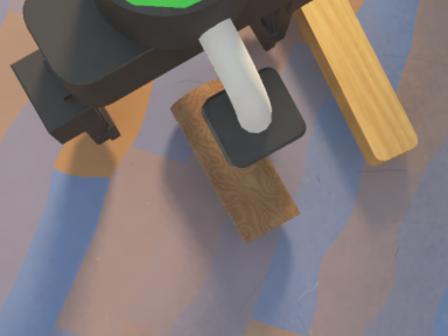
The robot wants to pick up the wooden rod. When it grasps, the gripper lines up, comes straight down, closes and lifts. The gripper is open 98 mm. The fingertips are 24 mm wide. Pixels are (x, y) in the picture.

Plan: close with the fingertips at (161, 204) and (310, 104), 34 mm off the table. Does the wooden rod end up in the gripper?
No
